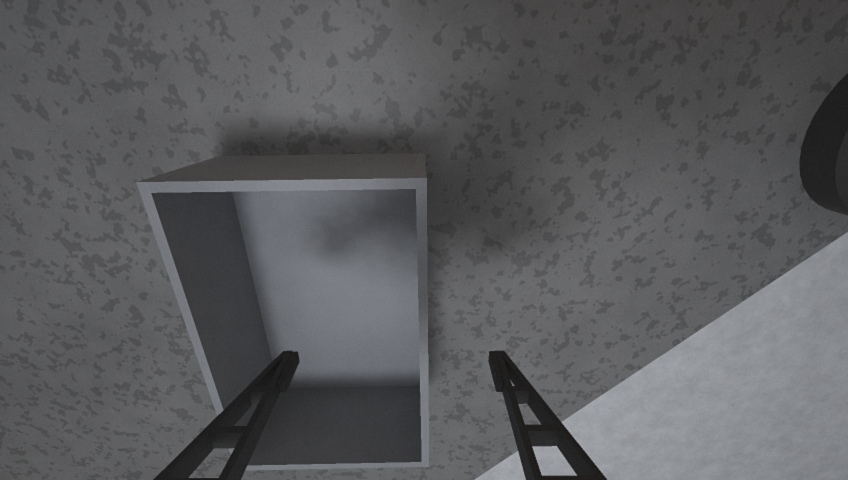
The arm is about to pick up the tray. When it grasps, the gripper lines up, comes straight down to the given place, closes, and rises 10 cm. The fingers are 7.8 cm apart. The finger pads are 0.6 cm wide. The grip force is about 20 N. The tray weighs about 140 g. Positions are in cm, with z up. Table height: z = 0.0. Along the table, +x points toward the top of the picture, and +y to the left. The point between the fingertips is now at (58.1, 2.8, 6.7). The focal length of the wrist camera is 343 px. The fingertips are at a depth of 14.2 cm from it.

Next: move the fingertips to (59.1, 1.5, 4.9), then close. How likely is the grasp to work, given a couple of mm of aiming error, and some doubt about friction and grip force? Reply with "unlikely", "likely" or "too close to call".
likely

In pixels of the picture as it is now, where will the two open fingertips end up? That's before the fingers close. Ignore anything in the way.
(336, 310) and (510, 310)

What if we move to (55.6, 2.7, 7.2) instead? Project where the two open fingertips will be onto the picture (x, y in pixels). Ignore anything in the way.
(306, 410) and (489, 409)

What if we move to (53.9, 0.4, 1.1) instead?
(376, 345) and (504, 345)

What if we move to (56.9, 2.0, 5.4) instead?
(328, 356) and (498, 356)

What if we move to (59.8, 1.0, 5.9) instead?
(342, 310) and (531, 310)

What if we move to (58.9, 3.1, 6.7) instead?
(288, 340) and (481, 339)

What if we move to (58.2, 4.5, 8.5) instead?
(233, 390) and (450, 389)

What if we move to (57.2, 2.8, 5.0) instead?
(313, 346) and (480, 345)

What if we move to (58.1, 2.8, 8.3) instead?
(285, 386) and (496, 385)
